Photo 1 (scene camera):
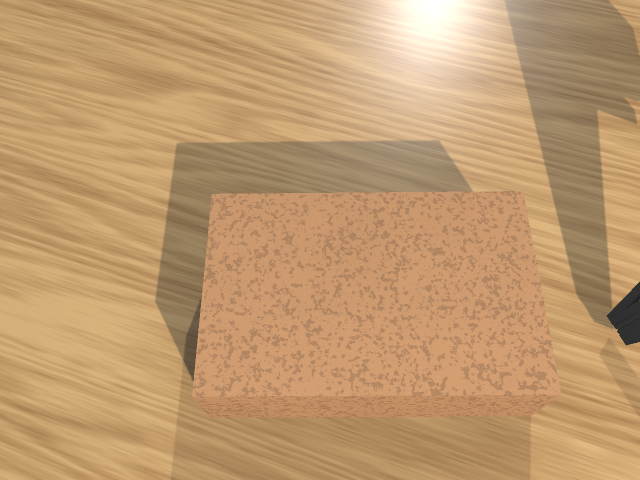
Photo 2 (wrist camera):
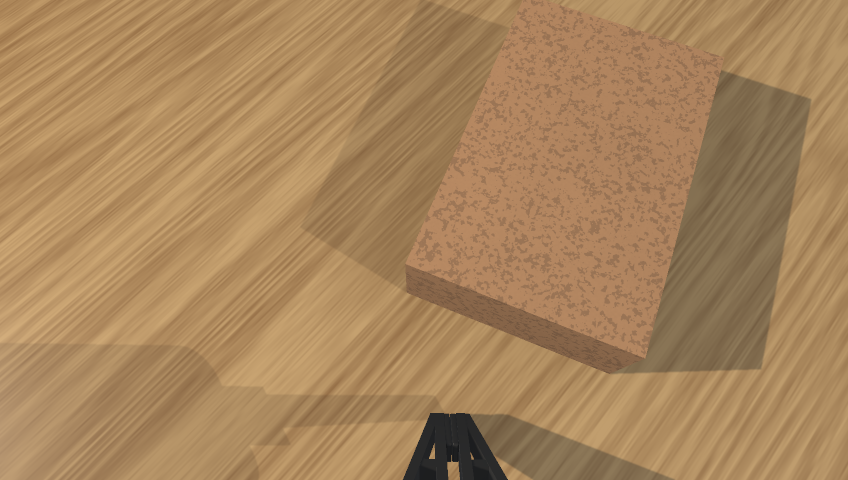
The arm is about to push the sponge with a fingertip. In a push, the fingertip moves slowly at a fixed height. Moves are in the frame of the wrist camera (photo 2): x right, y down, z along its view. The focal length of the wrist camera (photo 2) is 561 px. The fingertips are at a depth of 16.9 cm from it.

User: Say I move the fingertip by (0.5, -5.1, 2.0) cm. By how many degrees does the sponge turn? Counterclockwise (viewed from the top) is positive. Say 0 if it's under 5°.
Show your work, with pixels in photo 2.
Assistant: The push goes from (449, 421) to (461, 252).
In photo 2, it goes mostly up.
The center of mass is at (565, 175). Projected to the push's height, it's at (559, 186).
The push's line passes left of the center of mass.
Pushing up, left of the center of mass, turns it clockwise.
Answer: -10
